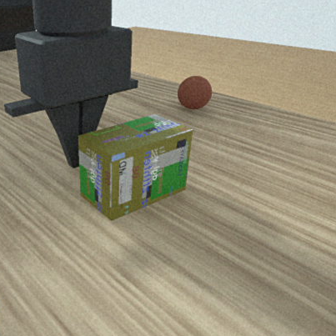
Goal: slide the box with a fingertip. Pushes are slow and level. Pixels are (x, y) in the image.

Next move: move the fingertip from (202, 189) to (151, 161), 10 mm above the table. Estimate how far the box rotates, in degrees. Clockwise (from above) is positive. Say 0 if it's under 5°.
-49
